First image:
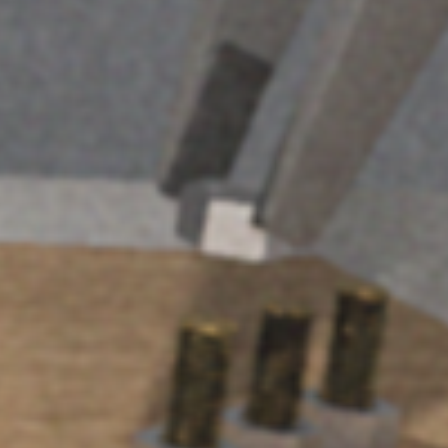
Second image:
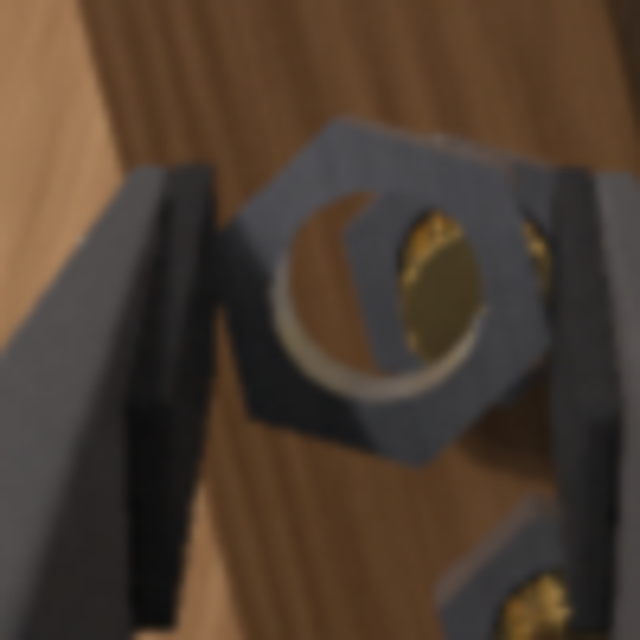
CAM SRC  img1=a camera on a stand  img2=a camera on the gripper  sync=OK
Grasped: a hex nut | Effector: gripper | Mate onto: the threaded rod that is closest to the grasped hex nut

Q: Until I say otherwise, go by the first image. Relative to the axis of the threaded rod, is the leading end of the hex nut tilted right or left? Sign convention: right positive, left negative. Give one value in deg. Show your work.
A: Leading end at [231, 245]
10 mm back along its center line: [242, 185]
If it were straight, that would be at [240, 184]
The difference has a component of 1.8 px right
At about 6.44 px/mm, that's 1.8 / 6.44 = 0.3 mm
Its rear end leans asin(0.3 / 10) = 2° that way, so its leading end points left
Answer: -2
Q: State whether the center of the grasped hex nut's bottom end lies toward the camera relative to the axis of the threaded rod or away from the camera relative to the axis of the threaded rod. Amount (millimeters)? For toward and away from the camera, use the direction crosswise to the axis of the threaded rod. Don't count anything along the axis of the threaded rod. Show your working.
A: Leading end at [231, 245], threaded rod at [208, 321]
Gap along the axis ≈ 14.1 mm
Pushed straight on, it lands at [218, 331]
Its miss has a component of 8.5 px toward the camera
Scale that way ≈ 1.4 px/mm
Offset = 8.5 / 1.4 = 6.1 mm
Answer: toward, 6.1 mm
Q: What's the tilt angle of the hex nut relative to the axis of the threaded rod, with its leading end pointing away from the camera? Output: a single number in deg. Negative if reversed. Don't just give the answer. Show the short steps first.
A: If it were straight, the hex nut would be seen about 78° from end-on
It's seen about 77° from end-on
Its rear end leans 78 - 77 = 1° toward the camera, so its leading end points away from the camera
Answer: 1
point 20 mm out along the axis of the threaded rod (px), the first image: [226, 200]
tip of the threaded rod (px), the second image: [482, 307]
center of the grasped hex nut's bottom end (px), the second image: [386, 278]
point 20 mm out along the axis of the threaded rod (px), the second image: [491, 350]
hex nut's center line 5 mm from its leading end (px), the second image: [382, 288]
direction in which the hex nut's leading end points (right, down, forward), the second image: [-0.04, -0.05, 1.00]
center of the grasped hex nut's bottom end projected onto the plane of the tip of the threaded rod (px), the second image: [389, 254]
